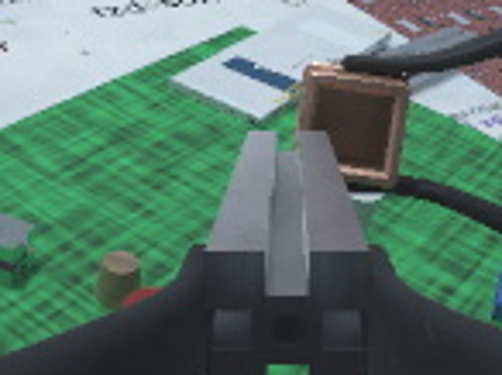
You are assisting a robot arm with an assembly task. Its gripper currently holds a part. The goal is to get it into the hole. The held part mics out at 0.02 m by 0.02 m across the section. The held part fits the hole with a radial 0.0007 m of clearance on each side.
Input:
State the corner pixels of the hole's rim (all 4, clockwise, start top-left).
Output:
[319, 86], [395, 97], [384, 173], [308, 162]
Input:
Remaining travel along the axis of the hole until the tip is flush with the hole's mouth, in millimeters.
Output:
Unclear from nearly end-on: roughly 0 to 25 mm. A side view would settle it.
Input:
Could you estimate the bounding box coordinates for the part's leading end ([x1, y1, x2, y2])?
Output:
[248, 130, 325, 206]
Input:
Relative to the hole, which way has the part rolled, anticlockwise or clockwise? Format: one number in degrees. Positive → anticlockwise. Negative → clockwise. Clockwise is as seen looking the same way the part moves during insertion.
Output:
8
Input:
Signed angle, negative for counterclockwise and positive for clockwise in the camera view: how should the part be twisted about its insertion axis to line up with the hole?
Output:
8°
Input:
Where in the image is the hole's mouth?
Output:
[352, 130]
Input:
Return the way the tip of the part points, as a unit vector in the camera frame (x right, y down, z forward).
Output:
[-0.01, -0.15, 0.99]
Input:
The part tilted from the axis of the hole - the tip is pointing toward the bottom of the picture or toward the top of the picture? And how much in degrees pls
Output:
Down, 1°
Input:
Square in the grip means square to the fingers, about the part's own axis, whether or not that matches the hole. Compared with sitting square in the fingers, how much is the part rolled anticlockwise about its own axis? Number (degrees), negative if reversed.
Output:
0
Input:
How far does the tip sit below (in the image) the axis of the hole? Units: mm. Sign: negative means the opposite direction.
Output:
7.5
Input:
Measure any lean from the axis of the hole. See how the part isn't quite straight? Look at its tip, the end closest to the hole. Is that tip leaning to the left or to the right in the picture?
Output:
Left
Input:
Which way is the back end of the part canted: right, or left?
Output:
It's canted right.
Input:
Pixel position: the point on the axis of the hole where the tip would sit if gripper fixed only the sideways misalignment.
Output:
[354, 140]
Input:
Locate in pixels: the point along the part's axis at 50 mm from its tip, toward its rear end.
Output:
[287, 204]
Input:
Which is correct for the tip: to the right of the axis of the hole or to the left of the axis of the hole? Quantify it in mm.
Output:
Left, 17.3 mm
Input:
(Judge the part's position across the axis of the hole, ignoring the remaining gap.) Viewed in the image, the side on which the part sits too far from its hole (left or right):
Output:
Left
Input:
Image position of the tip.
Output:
[287, 168]
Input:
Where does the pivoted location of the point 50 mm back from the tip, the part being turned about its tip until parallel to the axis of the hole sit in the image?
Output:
[277, 209]
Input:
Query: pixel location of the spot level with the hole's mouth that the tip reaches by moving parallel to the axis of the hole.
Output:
[290, 156]
